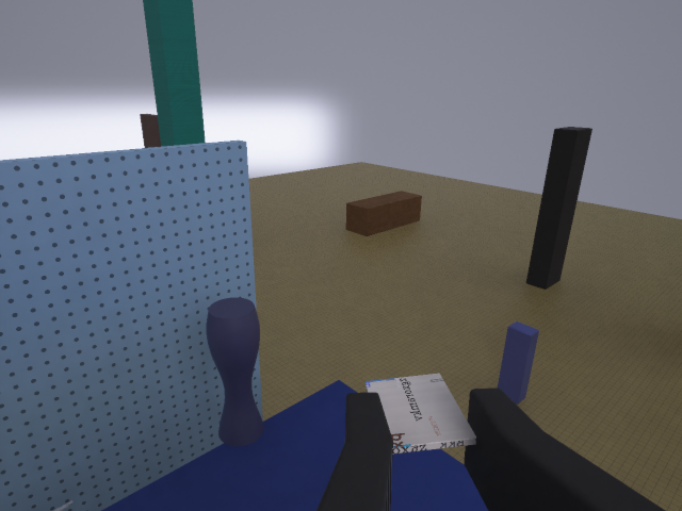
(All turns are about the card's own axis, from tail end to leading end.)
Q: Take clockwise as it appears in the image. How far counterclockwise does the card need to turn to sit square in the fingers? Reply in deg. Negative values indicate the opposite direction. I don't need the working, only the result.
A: -5
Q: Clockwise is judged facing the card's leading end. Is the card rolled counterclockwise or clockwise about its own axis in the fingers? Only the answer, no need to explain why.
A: clockwise
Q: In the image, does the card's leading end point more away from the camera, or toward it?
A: away
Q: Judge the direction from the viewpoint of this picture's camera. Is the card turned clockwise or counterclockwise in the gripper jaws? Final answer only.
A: counterclockwise
